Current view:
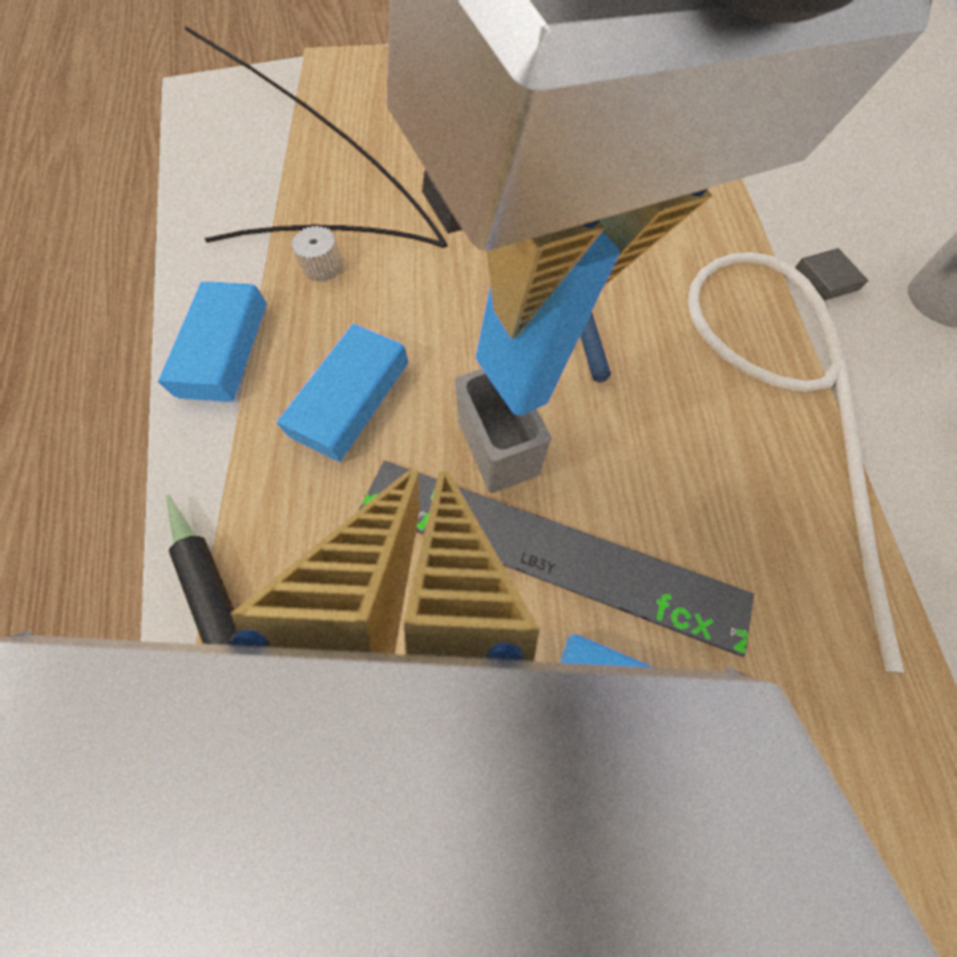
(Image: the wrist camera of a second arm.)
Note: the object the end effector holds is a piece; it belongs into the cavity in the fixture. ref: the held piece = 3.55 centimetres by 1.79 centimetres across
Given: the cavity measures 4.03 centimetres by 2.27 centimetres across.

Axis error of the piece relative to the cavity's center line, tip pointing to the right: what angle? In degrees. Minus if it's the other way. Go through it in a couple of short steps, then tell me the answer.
Tip at (511, 378)
30 mm back along its center line: (528, 326)
If it were straight, that would be at (517, 330)
The difference has a component of 11.2 px to the right
At about 2.75 px/mm, that's 11.2 / 2.75 = 4.1 mm
Its top leans asin(4.1 / 30) = 8° that way, so its tip points to the left
So: -8
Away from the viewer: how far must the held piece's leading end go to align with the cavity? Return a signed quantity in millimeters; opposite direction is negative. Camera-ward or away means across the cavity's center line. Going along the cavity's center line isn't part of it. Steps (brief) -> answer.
Tip at (511, 378), cavity at (501, 407)
Gap along the axis ≈ 16.8 mm
Pushed straight in, it lands at (509, 400)
Its miss has a component of 8.3 px away from the viewer
Scale that way ≈ 1.88 px/mm
Offset = 8.3 / 1.88 = 4.4 mm
So: -4.4
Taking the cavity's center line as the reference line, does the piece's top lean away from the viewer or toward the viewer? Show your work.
If it were straight, the piece would be seen about 35° from end-on
It's seen about 40° from end-on
Its top leans 40 - 35 = 5° away from the viewer, so its tip points toward the viewer
So: away
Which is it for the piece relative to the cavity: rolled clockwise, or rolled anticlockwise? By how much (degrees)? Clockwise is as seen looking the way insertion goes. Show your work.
Across its tip, its midline runs from (490, 349) to (534, 410)
Matched to the cavity, that would run from (495, 347) to (528, 412)
So it's rolled about 9° anticlockwise
So: anticlockwise, 9°
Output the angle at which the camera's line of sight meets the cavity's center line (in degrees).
32°
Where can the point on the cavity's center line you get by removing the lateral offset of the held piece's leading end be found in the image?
(503, 386)
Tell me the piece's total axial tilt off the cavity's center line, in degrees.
9°
